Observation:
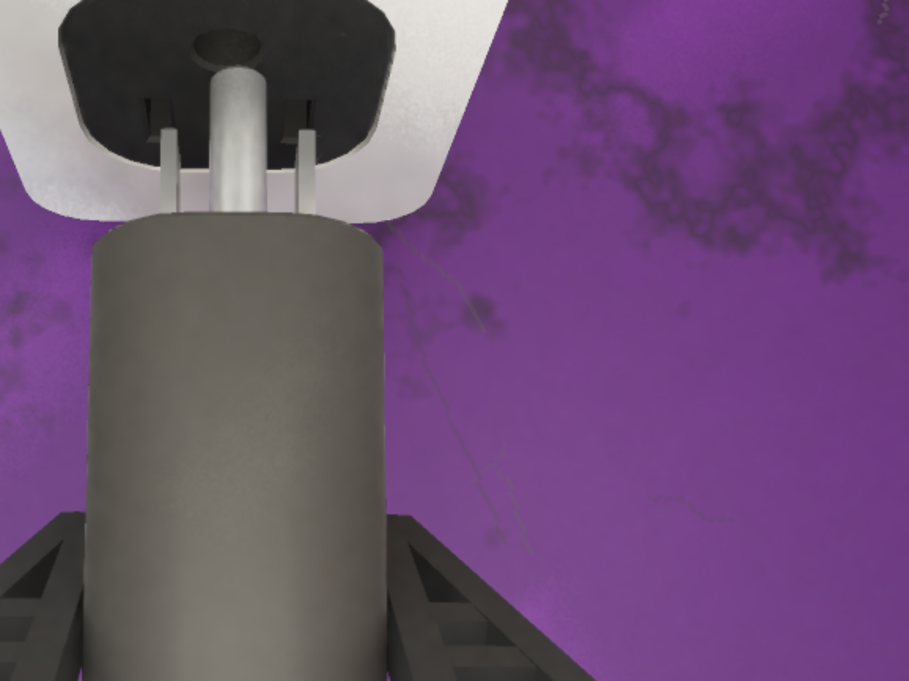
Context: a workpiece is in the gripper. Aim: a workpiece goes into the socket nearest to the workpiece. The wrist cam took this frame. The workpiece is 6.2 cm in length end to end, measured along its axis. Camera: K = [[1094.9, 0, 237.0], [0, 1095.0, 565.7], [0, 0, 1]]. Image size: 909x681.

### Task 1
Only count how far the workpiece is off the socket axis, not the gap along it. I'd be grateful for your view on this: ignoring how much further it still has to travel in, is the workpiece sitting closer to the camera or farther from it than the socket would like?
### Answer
farther

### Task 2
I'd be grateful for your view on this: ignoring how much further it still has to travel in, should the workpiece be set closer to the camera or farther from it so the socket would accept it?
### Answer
closer

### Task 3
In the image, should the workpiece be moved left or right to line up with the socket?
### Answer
Left

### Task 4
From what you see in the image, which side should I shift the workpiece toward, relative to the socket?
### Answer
The left
